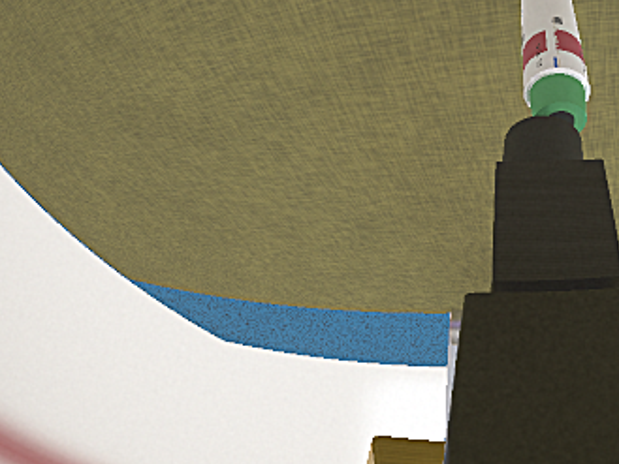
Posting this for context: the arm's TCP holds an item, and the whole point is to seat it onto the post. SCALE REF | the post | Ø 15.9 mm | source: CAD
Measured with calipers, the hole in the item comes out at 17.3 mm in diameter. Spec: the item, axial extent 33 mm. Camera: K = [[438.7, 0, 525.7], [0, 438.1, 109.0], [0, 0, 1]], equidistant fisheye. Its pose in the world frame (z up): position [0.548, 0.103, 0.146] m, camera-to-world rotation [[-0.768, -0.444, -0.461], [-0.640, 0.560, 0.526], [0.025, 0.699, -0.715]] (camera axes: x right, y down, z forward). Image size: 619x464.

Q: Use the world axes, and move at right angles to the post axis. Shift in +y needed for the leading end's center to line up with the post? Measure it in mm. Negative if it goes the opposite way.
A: -3
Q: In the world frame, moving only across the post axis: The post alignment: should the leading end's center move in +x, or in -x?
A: -x
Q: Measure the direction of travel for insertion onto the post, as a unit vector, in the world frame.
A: [0.00, 0.00, -1.00]
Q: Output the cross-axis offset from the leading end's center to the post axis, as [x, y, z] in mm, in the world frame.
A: [-4.0, -2.9, 0.0]
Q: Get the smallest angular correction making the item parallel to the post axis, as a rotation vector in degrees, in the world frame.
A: [-2, -6, 0]
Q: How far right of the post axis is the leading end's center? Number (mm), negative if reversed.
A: -5
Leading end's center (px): (543, 144)
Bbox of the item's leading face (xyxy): [504, 114, 581, 170]
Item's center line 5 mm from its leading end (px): (542, 158)
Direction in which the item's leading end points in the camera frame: [0.03, -0.63, 0.78]
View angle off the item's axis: 43°
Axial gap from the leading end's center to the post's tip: 1 mm
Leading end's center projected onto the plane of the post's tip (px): (542, 140)
